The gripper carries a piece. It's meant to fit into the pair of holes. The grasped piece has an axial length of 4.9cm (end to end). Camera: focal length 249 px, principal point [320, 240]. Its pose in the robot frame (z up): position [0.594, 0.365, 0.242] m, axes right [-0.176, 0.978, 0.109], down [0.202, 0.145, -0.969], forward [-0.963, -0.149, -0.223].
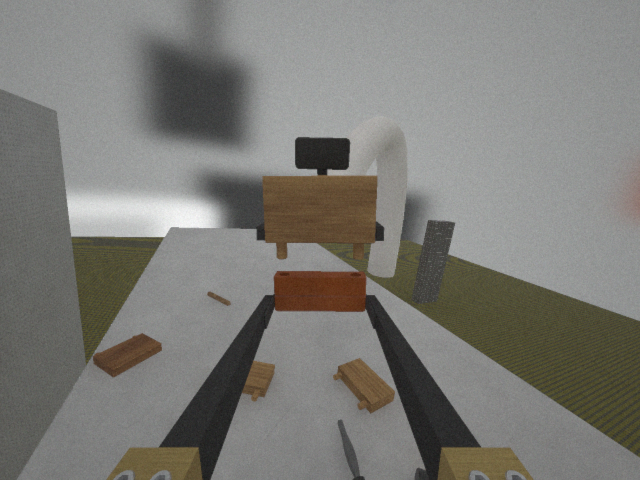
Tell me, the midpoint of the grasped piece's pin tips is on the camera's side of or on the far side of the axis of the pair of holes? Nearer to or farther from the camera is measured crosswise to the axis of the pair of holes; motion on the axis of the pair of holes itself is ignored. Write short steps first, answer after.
Leading end at [320, 258], pair of holes at [320, 274]
Gap along the axis ≈ 13.2 mm
Pushed straight in, it lands at [320, 278]
Its miss has a component of 4.5 px towards the camera
Scale that way ≈ 0.54 px/mm
Offset = 4.5 / 0.54 = 8.3 mm
Answer: Camera's side
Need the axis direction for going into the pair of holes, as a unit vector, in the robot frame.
[0.00, 0.11, -0.99]
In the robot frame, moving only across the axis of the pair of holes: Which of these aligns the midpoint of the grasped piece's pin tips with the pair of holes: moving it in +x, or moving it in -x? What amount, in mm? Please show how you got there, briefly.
Move right ≈ 0.0 mm, along [-0.18, 0.98, 0.11]
Move away from the camera ≈ 8.3 mm, along [-0.98, -0.17, -0.02]
x: 0.0 × -0.18 + 8.3 × -0.98 = -8.1 mm
Answer: -x, 8.1 mm
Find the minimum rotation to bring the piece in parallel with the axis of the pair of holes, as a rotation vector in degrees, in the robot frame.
[0, 0, 0]
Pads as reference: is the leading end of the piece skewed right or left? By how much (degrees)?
0 degrees
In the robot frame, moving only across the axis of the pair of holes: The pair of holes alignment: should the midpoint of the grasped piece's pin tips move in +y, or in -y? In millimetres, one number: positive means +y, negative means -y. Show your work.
Move right ≈ 0.0 mm, along [-0.18, 0.98, 0.11]
Move away from the camera ≈ 8.3 mm, along [-0.98, -0.17, -0.02]
y: 0.0 × 0.98 + 8.3 × -0.17 = -1.4 mm
Answer: -1.4
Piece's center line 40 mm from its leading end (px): [319, 191]
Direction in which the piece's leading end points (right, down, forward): [0.00, 0.98, 0.20]
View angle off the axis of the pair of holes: 71 degrees
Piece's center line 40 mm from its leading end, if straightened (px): [320, 191]
